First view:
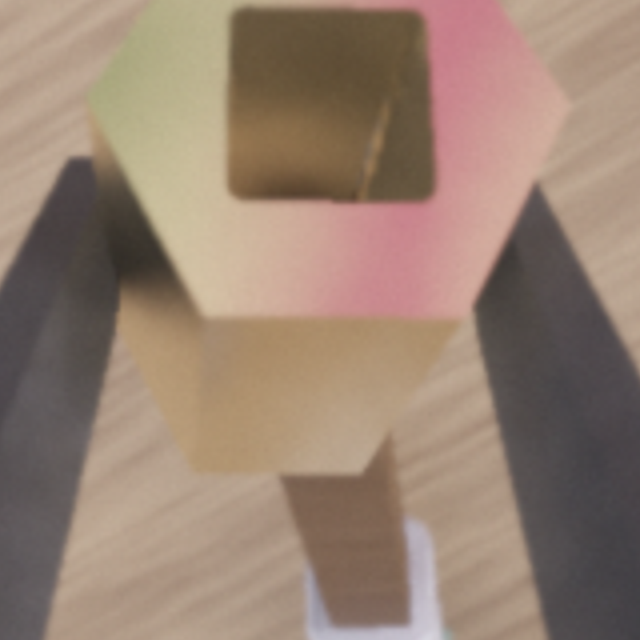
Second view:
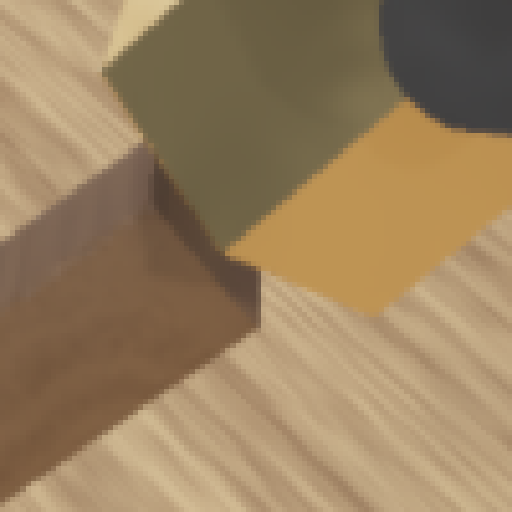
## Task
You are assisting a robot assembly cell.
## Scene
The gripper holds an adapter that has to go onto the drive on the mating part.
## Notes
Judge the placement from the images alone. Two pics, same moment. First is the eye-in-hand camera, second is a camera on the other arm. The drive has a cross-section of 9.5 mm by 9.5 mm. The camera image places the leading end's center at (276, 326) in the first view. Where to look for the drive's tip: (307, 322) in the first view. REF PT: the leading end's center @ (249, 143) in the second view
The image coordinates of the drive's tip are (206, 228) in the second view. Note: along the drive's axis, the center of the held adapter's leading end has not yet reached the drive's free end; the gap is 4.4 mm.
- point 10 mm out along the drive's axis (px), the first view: (294, 268)
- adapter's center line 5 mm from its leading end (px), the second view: (312, 89)
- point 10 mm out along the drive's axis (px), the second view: (354, 126)
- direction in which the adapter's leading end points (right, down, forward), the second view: [-0.67, 0.63, 0.39]
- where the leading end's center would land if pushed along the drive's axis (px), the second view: (185, 187)
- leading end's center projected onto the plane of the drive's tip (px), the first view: (282, 349)
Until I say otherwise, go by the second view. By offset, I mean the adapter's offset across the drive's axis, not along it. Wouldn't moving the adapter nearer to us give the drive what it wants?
Yes
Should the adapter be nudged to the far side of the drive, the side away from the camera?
No
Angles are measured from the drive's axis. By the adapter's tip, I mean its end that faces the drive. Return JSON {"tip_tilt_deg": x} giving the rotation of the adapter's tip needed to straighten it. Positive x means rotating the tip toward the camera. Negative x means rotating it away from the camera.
{"tip_tilt_deg": 12}
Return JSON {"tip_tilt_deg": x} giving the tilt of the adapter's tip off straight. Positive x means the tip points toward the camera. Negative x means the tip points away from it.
{"tip_tilt_deg": -12}
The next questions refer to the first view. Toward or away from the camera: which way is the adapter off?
Toward the camera
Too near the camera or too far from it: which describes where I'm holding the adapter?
Too near the camera.
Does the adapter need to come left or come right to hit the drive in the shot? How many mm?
Right, 2.3 mm
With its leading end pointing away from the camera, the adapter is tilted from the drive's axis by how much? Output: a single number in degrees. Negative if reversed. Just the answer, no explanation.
11
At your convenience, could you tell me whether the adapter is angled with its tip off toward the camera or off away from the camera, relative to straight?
Away
